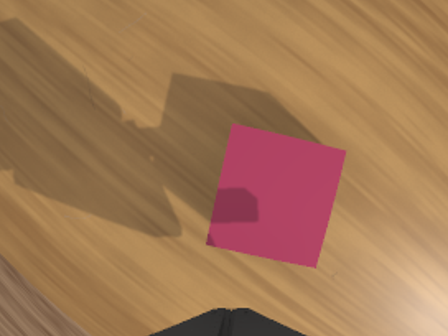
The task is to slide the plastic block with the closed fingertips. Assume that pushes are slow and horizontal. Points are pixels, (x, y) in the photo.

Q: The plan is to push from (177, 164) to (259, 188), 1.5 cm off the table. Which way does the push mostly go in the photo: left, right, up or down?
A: right

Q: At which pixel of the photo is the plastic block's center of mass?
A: (273, 192)

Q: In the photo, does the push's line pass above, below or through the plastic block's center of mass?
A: Through it

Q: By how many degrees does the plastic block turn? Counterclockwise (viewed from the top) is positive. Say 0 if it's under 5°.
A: 0
